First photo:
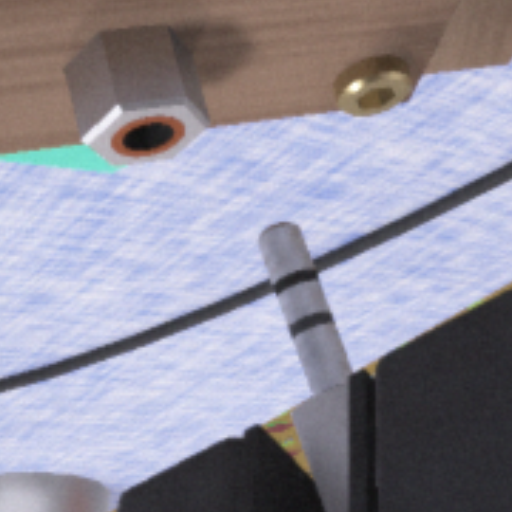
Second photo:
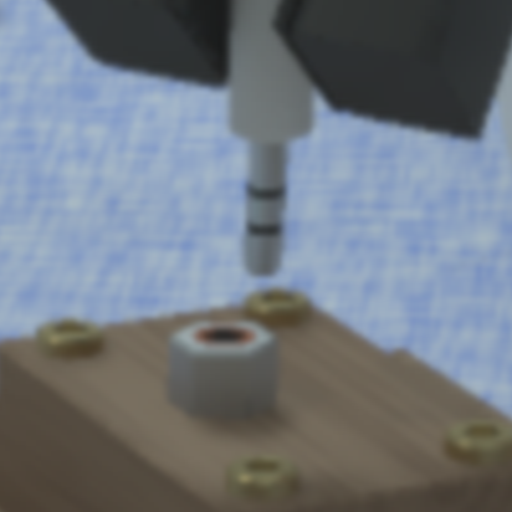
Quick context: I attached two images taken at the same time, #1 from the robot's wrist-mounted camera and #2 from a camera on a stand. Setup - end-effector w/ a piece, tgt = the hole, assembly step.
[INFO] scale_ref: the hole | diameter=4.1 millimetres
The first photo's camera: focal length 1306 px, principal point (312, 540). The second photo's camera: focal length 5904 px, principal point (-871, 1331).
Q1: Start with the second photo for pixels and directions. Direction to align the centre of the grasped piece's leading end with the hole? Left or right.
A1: Left
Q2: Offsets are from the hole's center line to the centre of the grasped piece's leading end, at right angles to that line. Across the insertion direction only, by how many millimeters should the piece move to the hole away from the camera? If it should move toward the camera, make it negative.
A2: +7.4 mm
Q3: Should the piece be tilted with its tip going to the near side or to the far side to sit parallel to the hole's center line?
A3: Near side
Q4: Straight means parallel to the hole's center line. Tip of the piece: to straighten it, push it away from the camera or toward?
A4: Toward
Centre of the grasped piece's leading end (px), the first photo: (276, 229)
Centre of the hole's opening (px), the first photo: (148, 136)
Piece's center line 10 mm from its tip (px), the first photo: (320, 349)
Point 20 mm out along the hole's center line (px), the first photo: (211, 382)
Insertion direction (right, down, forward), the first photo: [-0.25, -0.95, 0.17]
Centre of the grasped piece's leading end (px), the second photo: (262, 271)
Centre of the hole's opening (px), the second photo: (224, 336)
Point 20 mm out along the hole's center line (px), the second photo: (233, 124)
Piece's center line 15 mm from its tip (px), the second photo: (270, 115)
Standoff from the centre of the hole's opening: 8.7 mm
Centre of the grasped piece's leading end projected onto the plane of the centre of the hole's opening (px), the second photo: (258, 363)
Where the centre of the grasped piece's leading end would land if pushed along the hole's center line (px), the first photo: (248, 127)
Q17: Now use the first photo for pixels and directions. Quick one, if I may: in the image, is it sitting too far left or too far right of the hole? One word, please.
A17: right
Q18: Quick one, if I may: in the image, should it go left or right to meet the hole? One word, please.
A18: left
